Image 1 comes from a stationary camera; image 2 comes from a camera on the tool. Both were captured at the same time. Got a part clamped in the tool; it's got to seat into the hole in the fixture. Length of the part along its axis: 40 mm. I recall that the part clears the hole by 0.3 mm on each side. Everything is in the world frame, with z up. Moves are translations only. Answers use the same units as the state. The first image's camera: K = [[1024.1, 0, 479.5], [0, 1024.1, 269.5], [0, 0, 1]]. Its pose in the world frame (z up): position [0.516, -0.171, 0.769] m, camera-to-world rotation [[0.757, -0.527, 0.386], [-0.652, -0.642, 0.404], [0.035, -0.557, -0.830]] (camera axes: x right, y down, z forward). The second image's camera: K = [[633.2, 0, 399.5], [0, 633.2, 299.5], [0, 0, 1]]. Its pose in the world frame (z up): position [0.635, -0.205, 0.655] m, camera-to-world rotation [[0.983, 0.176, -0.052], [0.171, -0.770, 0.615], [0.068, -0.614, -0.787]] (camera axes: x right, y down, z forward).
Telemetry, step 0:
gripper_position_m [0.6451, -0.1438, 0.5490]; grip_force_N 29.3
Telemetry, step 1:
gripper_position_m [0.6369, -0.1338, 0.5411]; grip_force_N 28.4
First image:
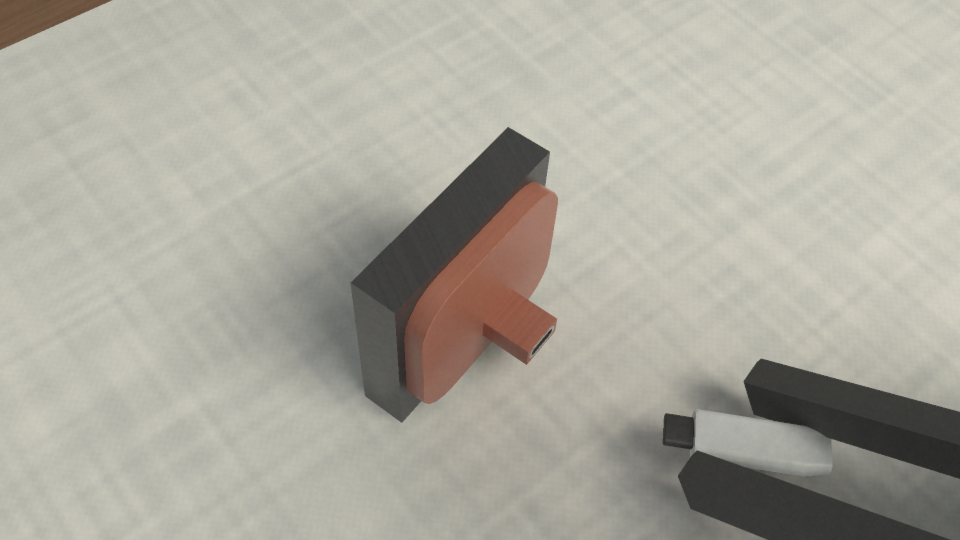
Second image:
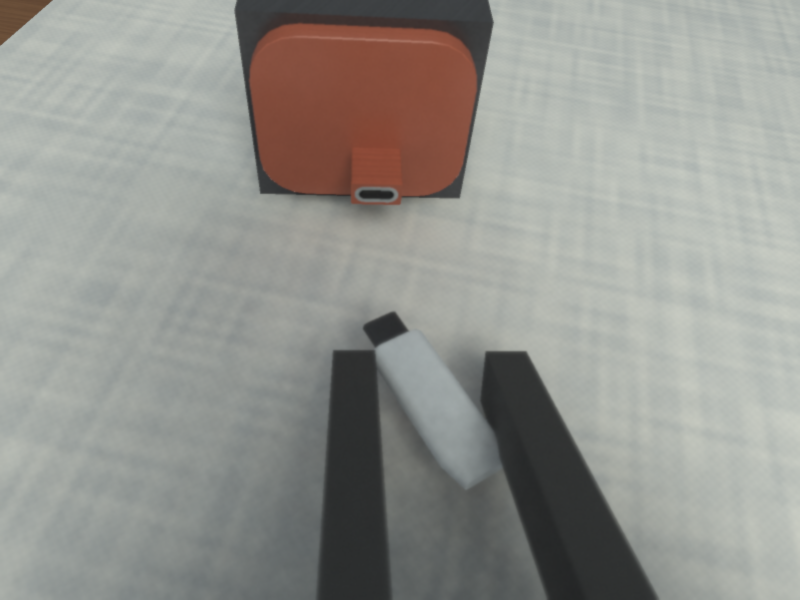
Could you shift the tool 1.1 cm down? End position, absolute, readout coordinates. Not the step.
[0.6369, -0.1338, 0.5301]
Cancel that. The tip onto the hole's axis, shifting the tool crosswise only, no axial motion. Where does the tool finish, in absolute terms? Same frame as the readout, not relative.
[0.6368, -0.1338, 0.5439]
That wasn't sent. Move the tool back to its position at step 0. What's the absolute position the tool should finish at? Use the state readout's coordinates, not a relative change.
[0.6451, -0.1438, 0.5490]
